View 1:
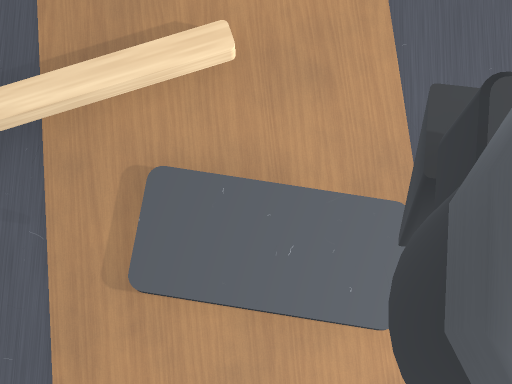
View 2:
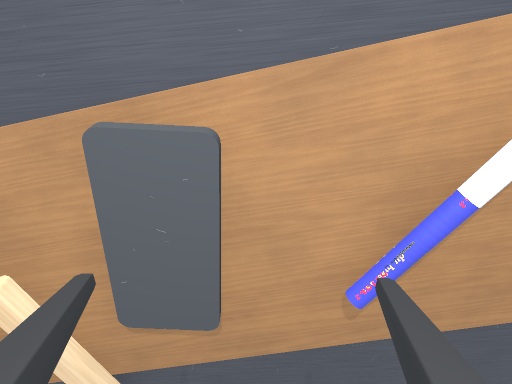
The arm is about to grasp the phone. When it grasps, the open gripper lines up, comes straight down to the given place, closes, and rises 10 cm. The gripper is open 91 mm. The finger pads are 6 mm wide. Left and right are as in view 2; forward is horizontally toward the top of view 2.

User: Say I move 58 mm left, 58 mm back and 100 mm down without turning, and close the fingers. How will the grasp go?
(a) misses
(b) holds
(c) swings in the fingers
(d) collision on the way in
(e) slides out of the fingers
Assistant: b

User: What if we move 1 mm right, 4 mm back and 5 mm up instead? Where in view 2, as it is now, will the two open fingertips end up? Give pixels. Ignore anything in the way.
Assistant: (92, 298) and (380, 302)

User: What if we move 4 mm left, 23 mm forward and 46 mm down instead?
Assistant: (119, 157) and (344, 160)

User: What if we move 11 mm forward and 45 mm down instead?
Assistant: (132, 183) and (349, 186)

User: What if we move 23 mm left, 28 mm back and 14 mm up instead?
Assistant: (26, 372) and (304, 377)

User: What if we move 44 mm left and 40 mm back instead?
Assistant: (1, 358) and (241, 361)

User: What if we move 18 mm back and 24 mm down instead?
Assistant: (128, 271) and (351, 274)

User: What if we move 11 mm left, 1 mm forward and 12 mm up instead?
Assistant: (40, 304) and (351, 308)
